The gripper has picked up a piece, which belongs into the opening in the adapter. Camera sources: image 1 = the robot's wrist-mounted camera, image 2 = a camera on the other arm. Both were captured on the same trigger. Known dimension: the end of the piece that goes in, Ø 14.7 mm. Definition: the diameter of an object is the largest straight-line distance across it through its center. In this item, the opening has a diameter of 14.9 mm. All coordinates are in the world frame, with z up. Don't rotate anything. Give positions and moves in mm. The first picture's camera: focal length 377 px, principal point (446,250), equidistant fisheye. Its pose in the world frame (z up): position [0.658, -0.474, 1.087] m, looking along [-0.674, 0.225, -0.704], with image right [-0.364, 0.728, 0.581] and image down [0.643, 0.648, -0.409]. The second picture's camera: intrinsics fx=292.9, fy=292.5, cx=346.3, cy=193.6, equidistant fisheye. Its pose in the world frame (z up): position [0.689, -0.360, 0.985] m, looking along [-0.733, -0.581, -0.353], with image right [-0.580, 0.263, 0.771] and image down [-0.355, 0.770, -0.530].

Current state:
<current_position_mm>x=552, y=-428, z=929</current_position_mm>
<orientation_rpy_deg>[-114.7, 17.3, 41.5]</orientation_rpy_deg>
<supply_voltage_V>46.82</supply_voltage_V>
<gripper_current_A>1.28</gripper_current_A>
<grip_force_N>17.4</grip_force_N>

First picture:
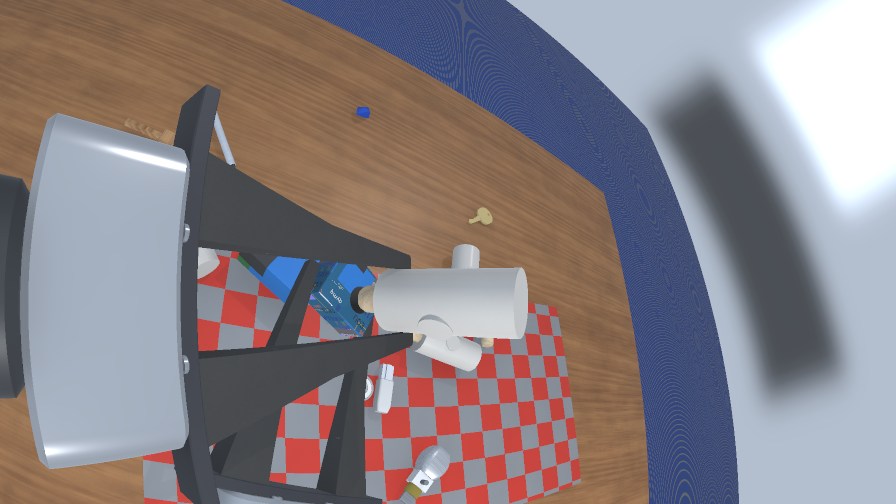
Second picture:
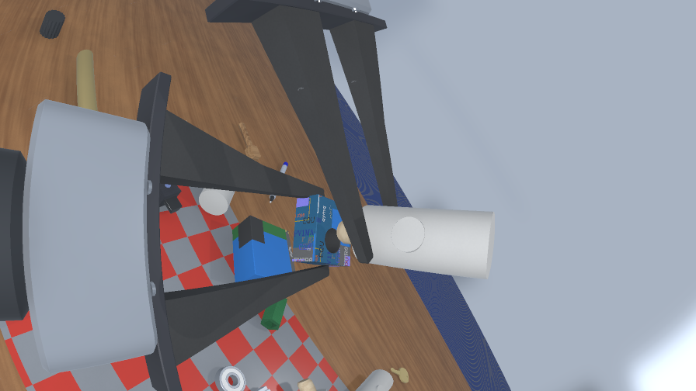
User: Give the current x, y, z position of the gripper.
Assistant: x=552, y=-428, z=929
